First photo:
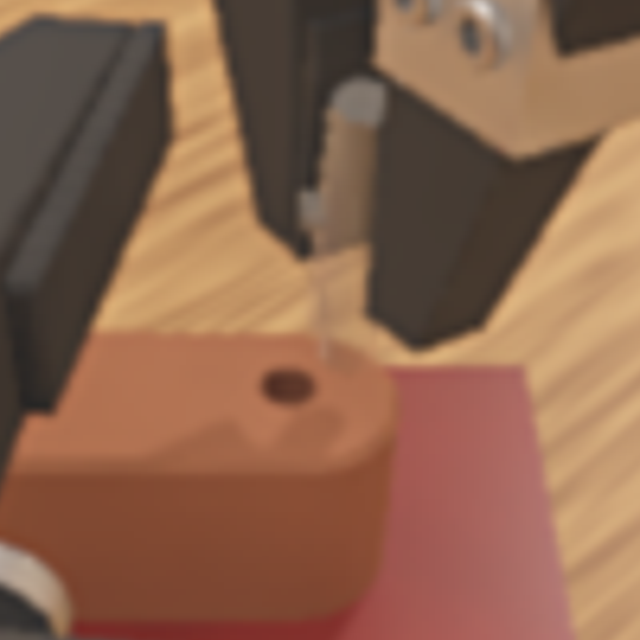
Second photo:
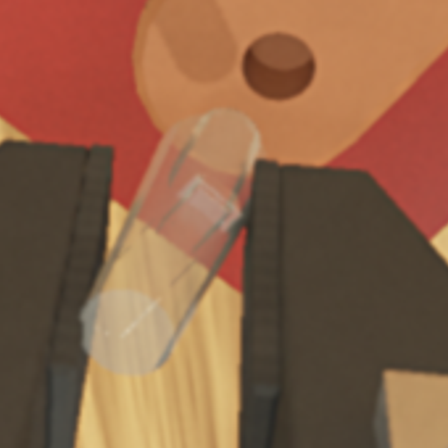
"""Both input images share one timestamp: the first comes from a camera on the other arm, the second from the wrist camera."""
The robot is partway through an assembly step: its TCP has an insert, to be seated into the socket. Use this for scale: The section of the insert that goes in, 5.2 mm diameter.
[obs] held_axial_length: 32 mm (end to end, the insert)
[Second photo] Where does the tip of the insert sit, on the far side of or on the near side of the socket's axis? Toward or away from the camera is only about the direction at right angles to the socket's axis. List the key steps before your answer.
The second photo: tip at (226, 138), socket at (278, 67)
The first photo: tip at (346, 354), socket at (288, 386)
Let g be the gap along the axis, d the offset away from the second photo's camera, and s the offset to the right in the second photo
s ≈ -2.8 mm
In the second photo it looks 6.0 mm out along the axis: 0.39 g + 0.92 d + 0.03 s = 6.0
In the first photo it looks 3.4 mm out along the axis: 0.74 g + 0.36 d + 0.57 s = 3.4
Solving: g = 4.5 mm, d = 4.7 mm
Answer: Far side

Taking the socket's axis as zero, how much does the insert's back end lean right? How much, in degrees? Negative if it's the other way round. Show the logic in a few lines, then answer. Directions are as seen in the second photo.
Tip at (226, 138)
30 mm back along its center line: (136, 313)
If it were straight, that would be at (176, 354)
The difference has a component of 47.3 px left
At about 16.76 px/mm, that's 47.3 / 16.76 = 2.8 mm
Its back end leans asin(2.8 / 30) = 5° that way, so its tip points right
Answer: -5

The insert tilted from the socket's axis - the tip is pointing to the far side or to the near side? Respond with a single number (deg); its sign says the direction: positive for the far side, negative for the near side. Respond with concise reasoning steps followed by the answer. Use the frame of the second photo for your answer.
If it were straight, the insert would be seen about 26° from end-on
It's seen about 23° from end-on
Its back end leans 26 - 23 = 3° to the near side, so its tip points to the far side
Answer: 3
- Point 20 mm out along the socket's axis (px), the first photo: (298, 226)
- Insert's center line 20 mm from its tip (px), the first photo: (357, 207)
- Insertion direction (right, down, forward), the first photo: [-0.10, 0.80, 0.59]
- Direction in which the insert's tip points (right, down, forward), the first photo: [-0.09, 0.73, 0.68]
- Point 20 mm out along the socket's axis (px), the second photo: (257, 184)
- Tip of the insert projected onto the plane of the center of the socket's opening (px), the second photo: (232, 114)
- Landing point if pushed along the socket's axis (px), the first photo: (343, 388)

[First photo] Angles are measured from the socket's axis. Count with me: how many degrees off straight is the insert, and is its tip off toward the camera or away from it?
7 degrees, away from the camera.

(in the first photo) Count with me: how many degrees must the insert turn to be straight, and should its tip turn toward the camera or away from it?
7 degrees, toward the camera.

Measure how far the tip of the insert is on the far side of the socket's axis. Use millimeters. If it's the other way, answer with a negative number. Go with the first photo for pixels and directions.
0.2

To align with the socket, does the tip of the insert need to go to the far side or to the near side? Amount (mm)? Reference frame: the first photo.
0.2 mm to the near side
